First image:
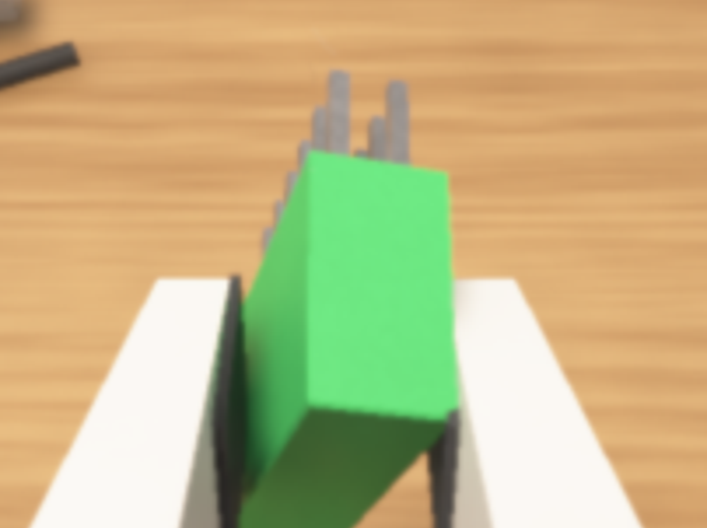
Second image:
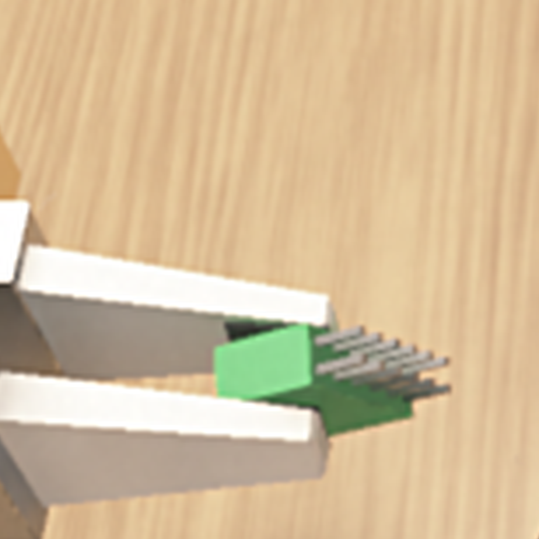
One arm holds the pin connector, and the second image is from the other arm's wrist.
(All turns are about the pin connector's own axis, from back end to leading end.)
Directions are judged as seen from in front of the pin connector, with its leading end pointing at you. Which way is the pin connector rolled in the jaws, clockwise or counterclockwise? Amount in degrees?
Counterclockwise, 15°
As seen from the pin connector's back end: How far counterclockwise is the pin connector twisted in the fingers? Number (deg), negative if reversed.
-15
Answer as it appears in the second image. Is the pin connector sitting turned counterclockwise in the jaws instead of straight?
Yes
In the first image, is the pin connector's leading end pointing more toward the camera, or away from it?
Away
